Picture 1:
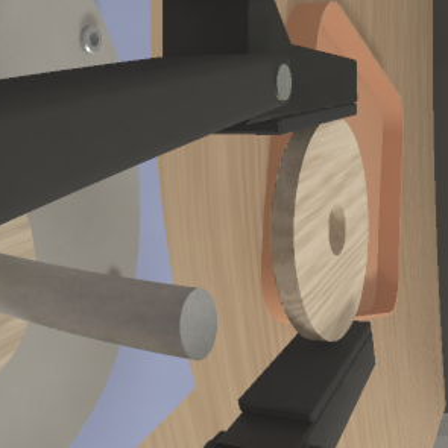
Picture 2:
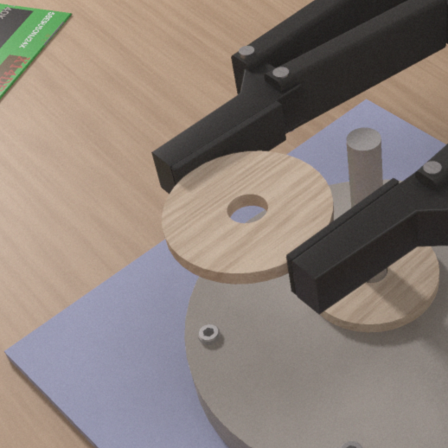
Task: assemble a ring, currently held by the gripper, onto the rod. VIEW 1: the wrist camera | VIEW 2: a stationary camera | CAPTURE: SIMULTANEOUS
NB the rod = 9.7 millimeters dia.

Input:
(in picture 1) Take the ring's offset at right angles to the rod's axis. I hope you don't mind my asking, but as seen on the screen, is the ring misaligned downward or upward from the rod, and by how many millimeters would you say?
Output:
Upward, 17 mm
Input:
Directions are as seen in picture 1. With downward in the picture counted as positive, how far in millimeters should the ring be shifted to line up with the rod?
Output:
+17 mm
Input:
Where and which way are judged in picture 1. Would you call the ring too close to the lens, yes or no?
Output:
No
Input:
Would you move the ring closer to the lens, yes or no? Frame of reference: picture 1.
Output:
Yes
